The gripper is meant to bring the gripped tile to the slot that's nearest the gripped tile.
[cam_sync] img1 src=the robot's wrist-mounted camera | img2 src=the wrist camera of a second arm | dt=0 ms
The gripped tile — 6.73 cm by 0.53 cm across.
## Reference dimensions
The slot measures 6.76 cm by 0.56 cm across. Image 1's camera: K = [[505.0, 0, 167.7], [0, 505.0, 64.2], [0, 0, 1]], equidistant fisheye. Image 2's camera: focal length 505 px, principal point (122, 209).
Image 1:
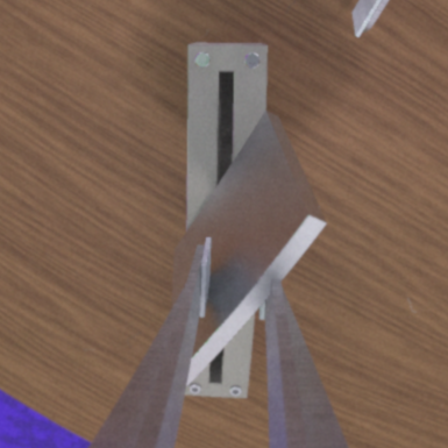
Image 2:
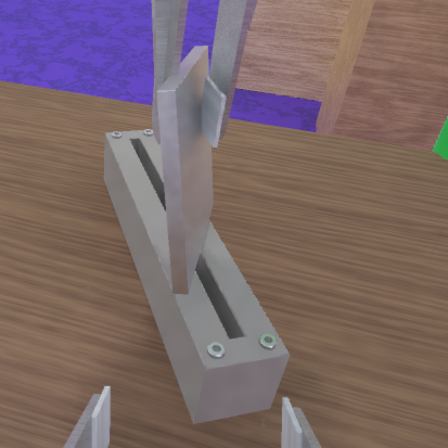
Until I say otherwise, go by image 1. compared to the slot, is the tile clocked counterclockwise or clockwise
clockwise

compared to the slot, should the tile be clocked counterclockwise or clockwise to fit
counterclockwise

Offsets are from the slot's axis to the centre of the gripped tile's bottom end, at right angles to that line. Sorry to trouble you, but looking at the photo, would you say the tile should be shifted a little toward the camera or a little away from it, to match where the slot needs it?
toward

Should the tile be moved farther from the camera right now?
No

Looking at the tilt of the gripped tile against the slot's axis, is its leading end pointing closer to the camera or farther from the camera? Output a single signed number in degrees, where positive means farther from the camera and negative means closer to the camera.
-11

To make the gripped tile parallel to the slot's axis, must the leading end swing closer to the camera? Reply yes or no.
No

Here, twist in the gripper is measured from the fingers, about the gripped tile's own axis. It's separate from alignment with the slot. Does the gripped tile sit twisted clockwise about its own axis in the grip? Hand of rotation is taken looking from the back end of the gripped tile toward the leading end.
Yes
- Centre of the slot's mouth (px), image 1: (224, 161)
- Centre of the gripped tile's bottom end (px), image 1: (223, 187)
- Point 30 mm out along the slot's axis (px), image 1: (221, 185)
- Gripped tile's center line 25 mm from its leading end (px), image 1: (228, 224)
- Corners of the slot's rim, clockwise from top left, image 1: (218, 71), (234, 71), (229, 243), (214, 243)
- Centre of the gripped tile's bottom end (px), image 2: (195, 243)
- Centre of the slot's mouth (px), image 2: (202, 268)
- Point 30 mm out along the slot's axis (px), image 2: (213, 205)
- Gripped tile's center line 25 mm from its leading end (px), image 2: (192, 185)
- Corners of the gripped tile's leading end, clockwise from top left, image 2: (201, 204), (213, 204), (188, 295), (172, 293)
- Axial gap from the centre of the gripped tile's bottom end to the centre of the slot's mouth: 5.5 mm
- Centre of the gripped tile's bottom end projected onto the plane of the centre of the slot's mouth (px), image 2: (194, 253)
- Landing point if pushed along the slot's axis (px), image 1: (224, 183)

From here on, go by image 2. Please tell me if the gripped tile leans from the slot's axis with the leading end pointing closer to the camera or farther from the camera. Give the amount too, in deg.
8 degrees closer

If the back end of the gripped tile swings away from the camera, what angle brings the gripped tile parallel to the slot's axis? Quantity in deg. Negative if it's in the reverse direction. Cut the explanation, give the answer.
-8
